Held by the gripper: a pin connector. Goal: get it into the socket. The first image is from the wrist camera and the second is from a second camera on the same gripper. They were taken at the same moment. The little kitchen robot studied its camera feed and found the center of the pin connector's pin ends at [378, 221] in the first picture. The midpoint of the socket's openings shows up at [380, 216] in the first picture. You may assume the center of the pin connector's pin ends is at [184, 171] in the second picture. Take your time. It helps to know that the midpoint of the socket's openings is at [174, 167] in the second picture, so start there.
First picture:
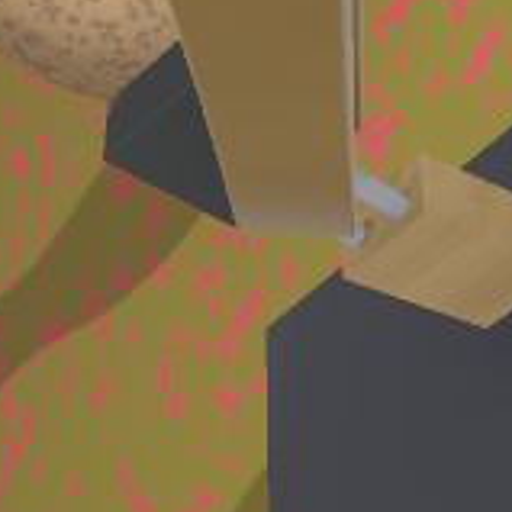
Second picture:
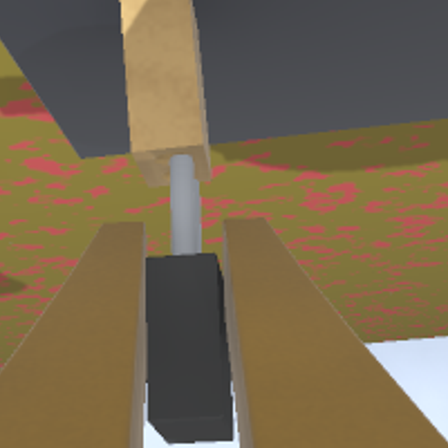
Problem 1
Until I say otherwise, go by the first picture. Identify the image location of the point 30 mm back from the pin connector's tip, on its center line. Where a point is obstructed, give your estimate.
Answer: [188, 114]

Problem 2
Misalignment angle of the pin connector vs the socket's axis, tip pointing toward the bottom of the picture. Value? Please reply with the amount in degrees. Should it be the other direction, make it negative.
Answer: 7

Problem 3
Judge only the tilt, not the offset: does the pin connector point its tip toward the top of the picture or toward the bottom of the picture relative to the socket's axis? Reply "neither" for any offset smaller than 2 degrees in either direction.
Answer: down

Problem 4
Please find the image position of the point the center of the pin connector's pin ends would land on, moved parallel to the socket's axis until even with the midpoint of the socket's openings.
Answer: [383, 223]

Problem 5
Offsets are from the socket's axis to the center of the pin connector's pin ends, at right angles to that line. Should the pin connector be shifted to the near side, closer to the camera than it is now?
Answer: No

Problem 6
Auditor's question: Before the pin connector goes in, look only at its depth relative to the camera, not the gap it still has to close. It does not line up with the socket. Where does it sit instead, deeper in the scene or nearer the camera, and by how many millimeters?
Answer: Nearer the camera, 1.4 mm

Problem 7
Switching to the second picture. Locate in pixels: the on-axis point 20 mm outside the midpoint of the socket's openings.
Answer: [186, 309]

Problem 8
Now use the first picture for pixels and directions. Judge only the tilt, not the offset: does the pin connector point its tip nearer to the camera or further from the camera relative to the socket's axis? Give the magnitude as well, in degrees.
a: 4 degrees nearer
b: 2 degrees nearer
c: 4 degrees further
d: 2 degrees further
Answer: c

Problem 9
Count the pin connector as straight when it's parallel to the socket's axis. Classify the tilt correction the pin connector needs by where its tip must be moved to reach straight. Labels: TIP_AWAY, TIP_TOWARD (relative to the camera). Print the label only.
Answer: TIP_TOWARD

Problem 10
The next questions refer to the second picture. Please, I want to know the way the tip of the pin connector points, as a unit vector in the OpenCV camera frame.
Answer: [-0.04, -0.91, 0.41]

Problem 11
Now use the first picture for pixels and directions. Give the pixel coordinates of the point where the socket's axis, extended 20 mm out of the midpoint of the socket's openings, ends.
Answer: [247, 164]

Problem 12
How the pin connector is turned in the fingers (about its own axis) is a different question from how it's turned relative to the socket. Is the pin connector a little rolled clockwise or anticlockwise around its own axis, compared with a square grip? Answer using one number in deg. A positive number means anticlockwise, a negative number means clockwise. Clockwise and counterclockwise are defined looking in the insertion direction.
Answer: 6

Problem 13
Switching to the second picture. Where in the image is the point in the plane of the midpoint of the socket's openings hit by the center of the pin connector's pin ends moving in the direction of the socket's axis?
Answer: [184, 165]

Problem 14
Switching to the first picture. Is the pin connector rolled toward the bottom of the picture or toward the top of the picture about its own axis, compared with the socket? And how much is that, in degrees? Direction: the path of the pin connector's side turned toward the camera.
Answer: up, 1 degree

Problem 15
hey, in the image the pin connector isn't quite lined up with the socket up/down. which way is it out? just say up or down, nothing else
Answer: down

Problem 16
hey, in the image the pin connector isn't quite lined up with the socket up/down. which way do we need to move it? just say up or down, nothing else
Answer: up

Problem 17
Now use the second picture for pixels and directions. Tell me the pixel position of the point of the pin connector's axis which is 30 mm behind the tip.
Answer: [191, 388]

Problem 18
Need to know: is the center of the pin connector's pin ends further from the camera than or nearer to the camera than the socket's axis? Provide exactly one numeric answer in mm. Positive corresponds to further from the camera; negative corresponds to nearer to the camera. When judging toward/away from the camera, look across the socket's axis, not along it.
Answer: -0.7

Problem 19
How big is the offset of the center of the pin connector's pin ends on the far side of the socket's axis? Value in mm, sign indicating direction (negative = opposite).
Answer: -0.7

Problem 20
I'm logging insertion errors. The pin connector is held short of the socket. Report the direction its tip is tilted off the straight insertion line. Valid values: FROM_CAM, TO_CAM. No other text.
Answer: FROM_CAM

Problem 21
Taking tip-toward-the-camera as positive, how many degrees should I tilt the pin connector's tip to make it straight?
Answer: 7 degrees
